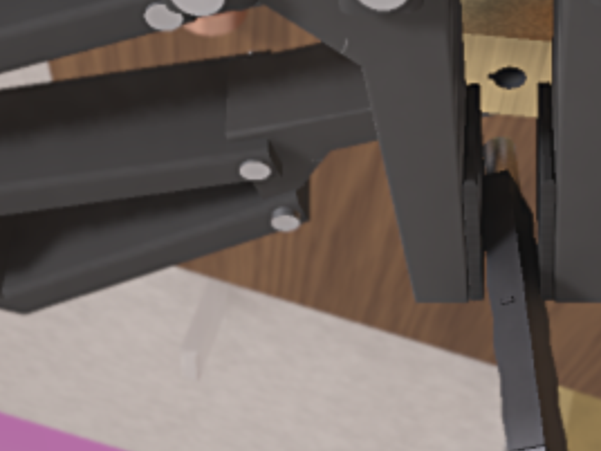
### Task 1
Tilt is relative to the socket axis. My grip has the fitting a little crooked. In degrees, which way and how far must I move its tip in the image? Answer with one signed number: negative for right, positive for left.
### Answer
-6°

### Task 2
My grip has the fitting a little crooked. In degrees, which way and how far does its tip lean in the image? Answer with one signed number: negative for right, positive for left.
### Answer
6°

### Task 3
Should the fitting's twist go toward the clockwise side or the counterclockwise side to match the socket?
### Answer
clockwise

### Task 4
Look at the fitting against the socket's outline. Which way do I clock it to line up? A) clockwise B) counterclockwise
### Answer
A

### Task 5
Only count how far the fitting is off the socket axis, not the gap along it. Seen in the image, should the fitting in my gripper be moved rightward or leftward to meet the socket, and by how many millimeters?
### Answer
Rightward, 1.3 mm

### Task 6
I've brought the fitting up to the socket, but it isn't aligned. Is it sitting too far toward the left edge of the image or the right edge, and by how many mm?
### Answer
The left edge, 1.3 mm

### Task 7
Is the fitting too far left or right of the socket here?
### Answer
left
